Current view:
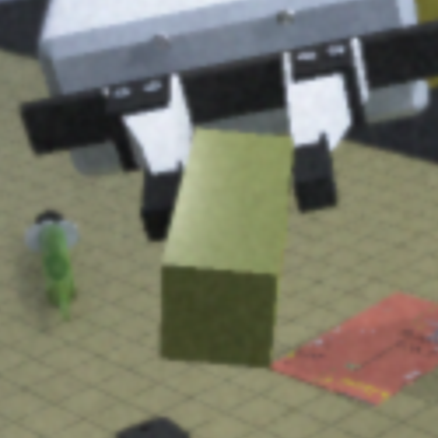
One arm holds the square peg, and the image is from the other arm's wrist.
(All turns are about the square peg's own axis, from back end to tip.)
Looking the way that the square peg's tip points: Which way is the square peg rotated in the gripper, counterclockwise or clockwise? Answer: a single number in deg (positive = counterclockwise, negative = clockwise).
+15
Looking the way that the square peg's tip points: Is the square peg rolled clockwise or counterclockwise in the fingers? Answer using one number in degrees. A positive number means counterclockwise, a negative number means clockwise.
+15
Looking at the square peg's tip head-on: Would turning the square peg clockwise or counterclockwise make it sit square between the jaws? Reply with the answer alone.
Counterclockwise
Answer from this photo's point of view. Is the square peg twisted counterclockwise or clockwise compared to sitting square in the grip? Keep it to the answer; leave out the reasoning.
Clockwise
